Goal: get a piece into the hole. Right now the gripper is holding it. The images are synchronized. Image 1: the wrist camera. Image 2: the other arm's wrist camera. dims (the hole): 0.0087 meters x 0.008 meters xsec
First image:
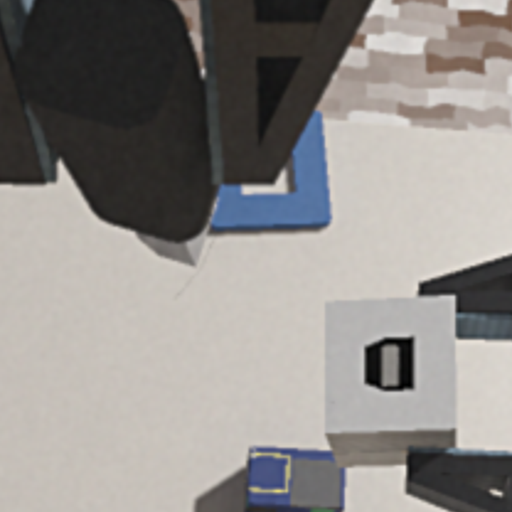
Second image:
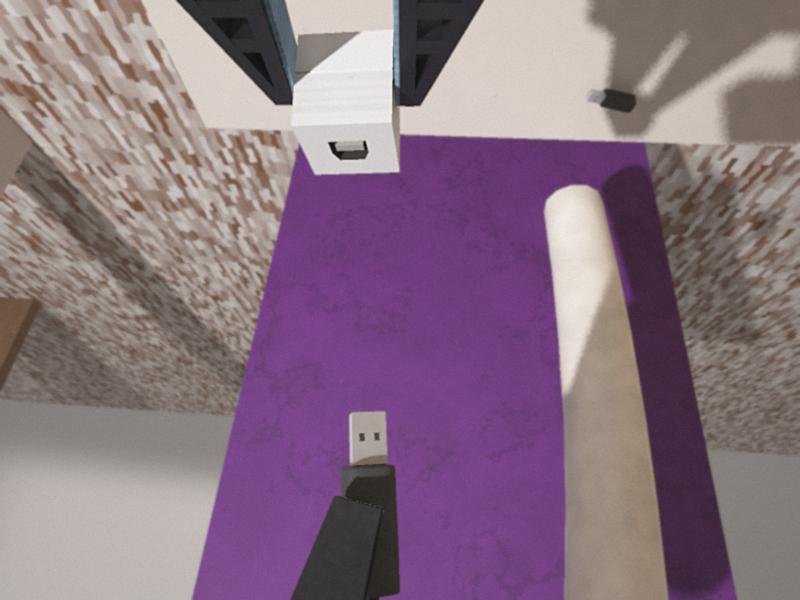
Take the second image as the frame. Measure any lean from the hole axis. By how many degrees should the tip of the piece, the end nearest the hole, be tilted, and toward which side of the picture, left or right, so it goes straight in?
3° to the right
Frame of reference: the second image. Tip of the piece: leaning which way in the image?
Left
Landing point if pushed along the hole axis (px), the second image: (371, 192)
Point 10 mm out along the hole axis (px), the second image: (348, 190)
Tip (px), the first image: (176, 224)
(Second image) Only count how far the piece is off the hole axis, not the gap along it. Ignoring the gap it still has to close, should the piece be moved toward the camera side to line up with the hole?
Yes
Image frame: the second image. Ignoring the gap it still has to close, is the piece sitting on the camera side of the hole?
No
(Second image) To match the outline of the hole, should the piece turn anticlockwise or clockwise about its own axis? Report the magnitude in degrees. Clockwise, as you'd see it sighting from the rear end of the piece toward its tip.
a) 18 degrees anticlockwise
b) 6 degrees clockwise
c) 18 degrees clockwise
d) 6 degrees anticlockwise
a
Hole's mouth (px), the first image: (389, 364)
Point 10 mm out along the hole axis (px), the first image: (386, 343)
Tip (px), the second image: (366, 413)
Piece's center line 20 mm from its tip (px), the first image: (142, 145)
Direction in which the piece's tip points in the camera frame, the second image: [-0.05, -0.95, 0.31]
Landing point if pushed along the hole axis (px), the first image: (259, 383)
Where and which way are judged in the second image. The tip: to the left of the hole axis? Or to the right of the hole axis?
Right
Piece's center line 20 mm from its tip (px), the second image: (368, 502)
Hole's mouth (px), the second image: (349, 150)
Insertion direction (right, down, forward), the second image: [0.01, -0.97, 0.25]
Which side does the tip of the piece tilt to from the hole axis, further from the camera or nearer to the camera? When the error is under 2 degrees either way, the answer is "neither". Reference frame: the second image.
Further
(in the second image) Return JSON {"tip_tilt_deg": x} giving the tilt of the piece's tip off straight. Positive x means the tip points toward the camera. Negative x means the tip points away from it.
{"tip_tilt_deg": -4}
